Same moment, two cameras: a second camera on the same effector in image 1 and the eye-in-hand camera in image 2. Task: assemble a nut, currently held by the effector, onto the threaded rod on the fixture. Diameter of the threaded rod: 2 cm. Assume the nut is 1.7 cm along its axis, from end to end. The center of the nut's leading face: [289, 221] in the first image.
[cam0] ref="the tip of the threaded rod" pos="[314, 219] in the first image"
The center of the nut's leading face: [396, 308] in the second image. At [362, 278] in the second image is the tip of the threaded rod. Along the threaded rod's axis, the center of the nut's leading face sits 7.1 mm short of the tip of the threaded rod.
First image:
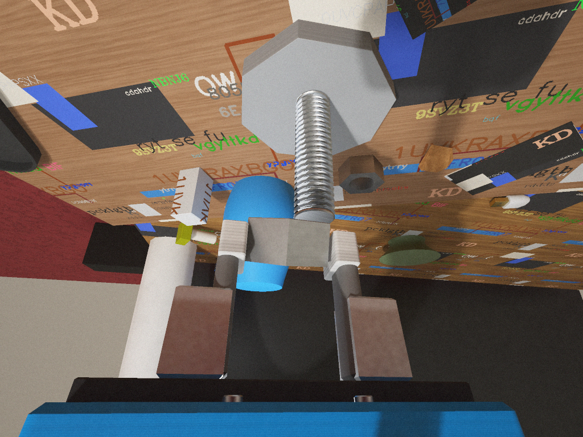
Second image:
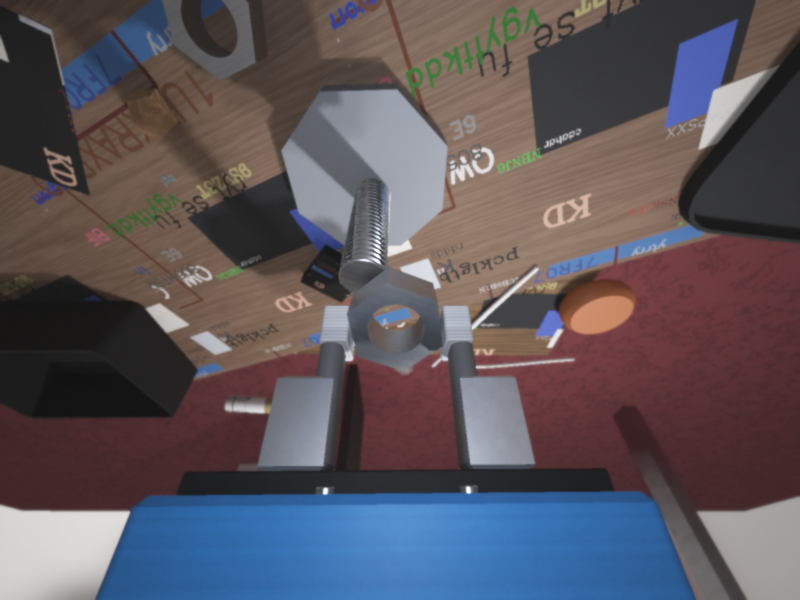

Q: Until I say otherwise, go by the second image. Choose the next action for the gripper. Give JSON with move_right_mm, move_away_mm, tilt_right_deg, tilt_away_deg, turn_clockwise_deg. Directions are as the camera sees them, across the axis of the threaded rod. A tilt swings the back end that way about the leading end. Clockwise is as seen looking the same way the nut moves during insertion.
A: {"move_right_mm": -14.5, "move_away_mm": -9.0, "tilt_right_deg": 2, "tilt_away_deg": 20, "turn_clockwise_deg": 0}
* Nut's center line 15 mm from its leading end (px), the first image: [286, 257]
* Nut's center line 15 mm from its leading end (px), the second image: [396, 327]
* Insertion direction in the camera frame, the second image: [0.00, -0.71, 0.71]
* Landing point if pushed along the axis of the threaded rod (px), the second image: [396, 296]
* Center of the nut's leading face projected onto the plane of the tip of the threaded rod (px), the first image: [289, 206]
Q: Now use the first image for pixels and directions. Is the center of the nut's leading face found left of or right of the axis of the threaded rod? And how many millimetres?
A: Left, 11.1 mm
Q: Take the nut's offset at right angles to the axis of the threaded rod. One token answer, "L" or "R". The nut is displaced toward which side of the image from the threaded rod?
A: L
